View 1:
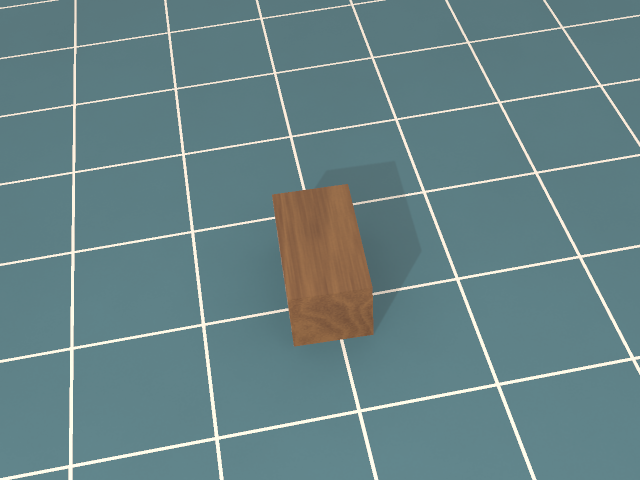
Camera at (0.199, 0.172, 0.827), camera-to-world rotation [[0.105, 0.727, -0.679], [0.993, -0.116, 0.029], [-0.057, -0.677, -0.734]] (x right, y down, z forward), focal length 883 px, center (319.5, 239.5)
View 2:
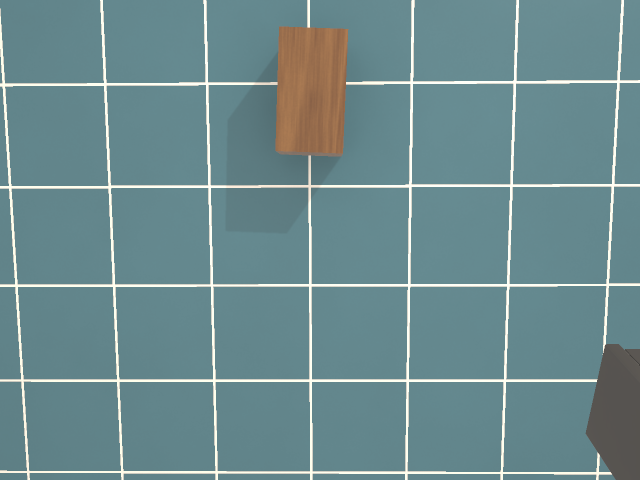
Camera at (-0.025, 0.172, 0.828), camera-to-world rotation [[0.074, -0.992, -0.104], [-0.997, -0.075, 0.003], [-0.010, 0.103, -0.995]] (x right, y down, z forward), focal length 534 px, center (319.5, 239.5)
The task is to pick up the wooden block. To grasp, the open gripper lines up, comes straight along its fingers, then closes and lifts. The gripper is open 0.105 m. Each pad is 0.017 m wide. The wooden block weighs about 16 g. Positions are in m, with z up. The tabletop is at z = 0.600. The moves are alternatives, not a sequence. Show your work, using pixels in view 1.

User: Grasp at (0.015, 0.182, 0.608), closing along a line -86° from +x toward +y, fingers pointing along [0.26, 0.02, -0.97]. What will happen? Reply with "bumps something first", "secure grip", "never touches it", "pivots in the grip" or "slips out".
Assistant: Open fingertips: (168, 310) and (486, 254)
Their height above the table: 0.008 m
Way in: clear.
The fingers overlap it by 0.018 m from their tips.
Width at the pads: 0.025 m
Once gripped, the pads press on it head-on.
Weight: about 16 g
Center of mass: (321, 263)
The pads can hold that.
Answer: secure grip

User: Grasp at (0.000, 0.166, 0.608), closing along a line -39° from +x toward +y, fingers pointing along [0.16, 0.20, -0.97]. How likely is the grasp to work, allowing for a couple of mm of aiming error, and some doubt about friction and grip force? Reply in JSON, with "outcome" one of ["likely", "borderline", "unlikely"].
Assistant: Open fingertips: (178, 367) and (357, 162)
Their height above the table: 0.008 m
Way in: clear.
The fingers overlap it by 0.017 m from their tips.
They meet a corner or a slope.
That's too steep for friction to hold.
Answer: {"outcome": "unlikely"}

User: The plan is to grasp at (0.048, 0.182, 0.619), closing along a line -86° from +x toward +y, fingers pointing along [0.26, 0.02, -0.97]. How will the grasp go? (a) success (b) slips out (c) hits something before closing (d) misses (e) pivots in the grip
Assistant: Open fingertips: (157, 377) and (514, 313)
Their height above the table: 0.019 m
Way in: clear.
Between the pads: nothing. They close 0.005 m to the side of it.
Answer: d
